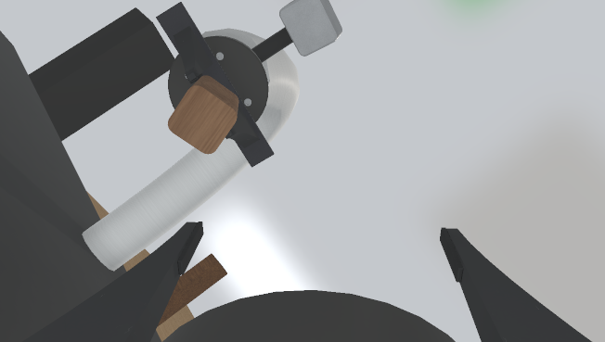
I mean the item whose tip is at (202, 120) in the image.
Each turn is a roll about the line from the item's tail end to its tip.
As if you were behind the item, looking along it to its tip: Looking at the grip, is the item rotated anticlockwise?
No

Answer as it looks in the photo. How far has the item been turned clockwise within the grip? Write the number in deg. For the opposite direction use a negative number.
-23

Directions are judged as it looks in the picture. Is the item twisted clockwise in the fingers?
No
